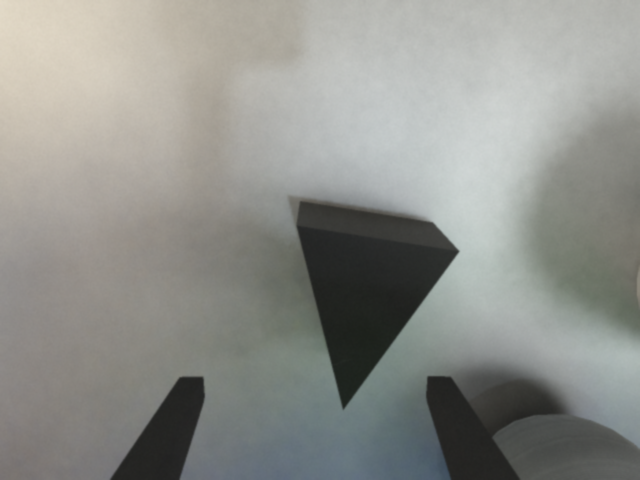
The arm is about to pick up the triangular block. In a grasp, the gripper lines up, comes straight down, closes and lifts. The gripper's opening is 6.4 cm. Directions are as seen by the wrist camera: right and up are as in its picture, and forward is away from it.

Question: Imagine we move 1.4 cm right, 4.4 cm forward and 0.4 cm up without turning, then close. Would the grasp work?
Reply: Yes

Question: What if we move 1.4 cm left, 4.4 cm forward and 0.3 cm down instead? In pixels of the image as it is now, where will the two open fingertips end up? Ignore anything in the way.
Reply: (194, 358) and (364, 358)

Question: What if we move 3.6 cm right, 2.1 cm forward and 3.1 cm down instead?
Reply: (327, 462) and (521, 462)

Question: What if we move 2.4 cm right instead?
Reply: (288, 386) and (510, 386)
